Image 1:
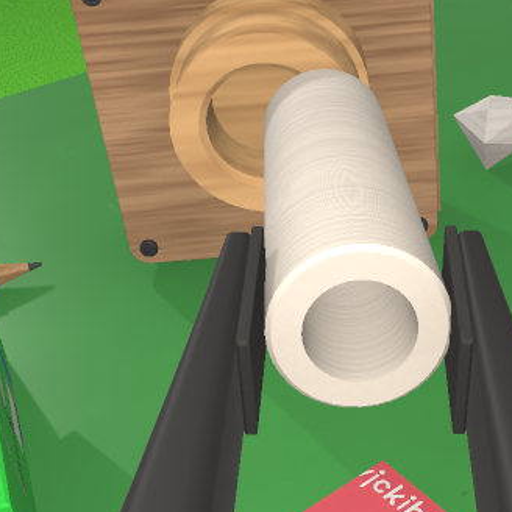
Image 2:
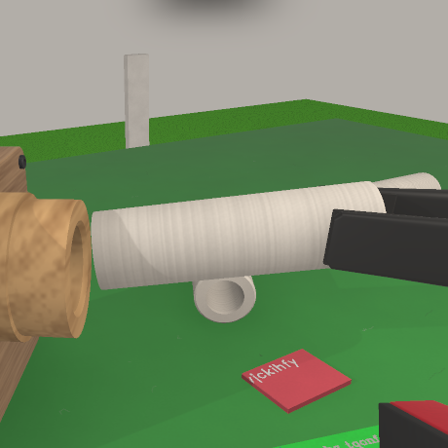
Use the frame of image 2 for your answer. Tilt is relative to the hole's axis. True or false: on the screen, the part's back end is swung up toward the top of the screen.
True
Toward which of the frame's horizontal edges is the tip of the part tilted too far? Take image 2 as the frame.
Toward the bottom edge
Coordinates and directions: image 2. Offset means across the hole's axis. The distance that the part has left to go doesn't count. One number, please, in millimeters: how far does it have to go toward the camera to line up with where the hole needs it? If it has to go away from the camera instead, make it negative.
+11.5 mm
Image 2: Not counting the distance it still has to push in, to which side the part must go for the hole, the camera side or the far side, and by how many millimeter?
To the camera side, 11.5 mm.
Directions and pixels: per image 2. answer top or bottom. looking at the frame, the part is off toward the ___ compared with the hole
top
